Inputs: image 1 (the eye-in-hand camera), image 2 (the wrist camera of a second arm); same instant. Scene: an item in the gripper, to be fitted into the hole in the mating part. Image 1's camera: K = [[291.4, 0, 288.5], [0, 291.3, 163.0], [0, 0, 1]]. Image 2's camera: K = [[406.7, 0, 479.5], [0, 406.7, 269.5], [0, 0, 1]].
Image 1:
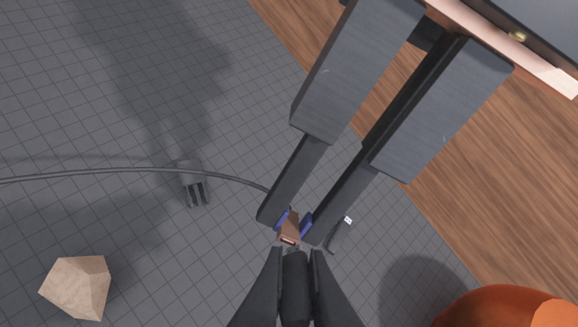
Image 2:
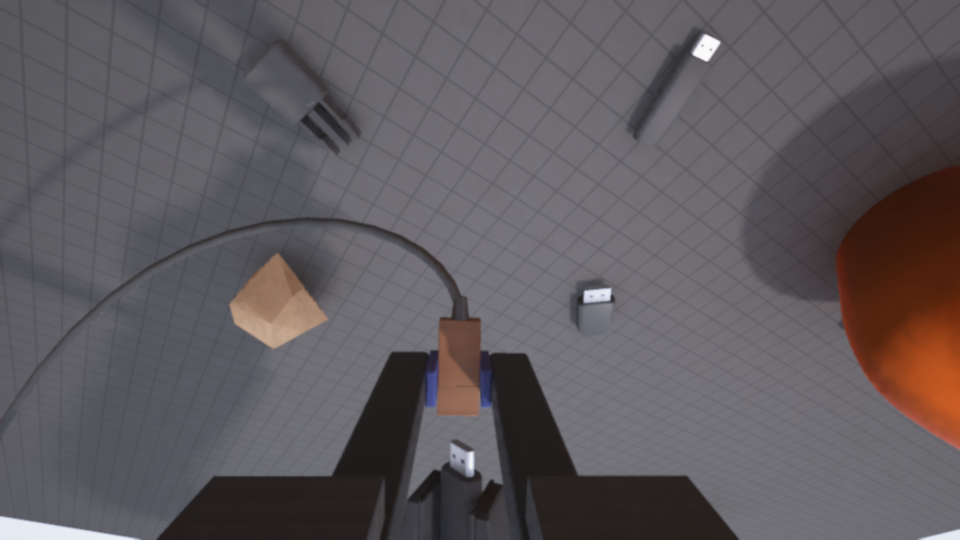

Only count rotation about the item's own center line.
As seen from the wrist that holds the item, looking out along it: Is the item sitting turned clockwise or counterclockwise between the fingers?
Counterclockwise
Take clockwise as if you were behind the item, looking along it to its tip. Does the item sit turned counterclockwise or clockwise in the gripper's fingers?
Counterclockwise
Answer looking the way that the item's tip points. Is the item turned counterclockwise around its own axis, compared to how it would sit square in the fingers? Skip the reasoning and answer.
Yes
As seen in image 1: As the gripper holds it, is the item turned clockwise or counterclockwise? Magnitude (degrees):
28 deg counterclockwise
